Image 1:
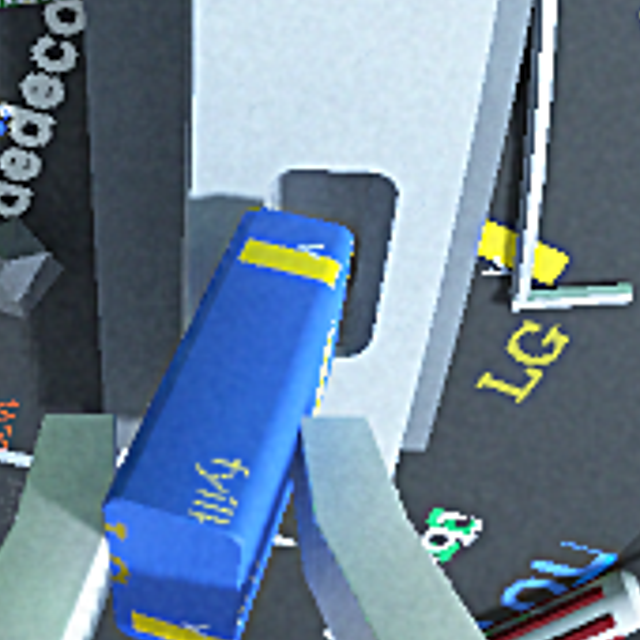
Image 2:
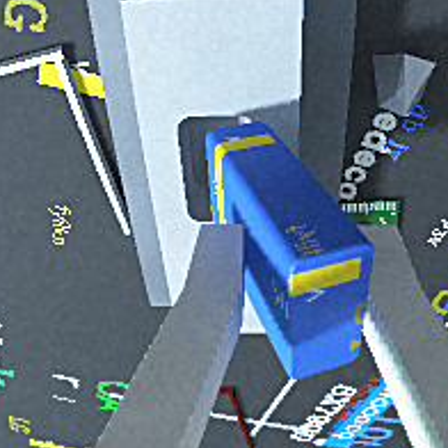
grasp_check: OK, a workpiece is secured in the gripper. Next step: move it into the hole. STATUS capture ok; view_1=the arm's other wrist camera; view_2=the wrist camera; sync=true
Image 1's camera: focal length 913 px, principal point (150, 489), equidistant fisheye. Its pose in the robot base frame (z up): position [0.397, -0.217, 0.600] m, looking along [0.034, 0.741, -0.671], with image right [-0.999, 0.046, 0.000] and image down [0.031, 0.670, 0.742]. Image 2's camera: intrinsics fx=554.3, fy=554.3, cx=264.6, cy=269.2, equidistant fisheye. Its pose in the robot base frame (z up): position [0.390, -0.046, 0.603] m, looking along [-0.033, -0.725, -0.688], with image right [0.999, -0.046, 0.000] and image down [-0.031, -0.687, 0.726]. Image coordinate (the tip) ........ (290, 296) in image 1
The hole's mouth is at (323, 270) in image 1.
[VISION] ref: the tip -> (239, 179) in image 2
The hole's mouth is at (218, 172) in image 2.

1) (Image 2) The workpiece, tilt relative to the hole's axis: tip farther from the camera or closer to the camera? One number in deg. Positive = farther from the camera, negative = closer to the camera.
9
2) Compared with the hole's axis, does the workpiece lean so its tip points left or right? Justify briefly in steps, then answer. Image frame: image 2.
Tip at (239, 179)
50 mm back along its center line: (319, 301)
If it were straight, that would be at (230, 333)
The difference has a component of 84.2 px right
At about 5.05 px/mm, that's 84.2 / 5.05 = 16.7 mm
Its tail end leans asin(16.7 / 50) = 20° that way, so its tip points left
=> Left
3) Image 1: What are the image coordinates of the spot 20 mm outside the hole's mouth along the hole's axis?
(343, 349)
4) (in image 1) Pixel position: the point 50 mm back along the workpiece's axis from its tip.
(185, 560)
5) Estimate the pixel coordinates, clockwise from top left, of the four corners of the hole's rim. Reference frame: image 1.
(268, 168), (402, 173), (368, 358), (253, 356)
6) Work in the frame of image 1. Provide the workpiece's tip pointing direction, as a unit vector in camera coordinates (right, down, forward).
[0.35, -0.77, 0.54]
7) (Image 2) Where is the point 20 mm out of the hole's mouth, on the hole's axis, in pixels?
(213, 221)
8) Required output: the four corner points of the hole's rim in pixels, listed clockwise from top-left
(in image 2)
(175, 116), (254, 115), (257, 221), (188, 222)
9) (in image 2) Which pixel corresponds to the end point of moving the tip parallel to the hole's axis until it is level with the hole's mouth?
(239, 167)
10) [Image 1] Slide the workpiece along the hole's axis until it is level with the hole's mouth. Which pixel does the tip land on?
(286, 277)
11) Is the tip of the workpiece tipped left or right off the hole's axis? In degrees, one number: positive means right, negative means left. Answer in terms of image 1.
21
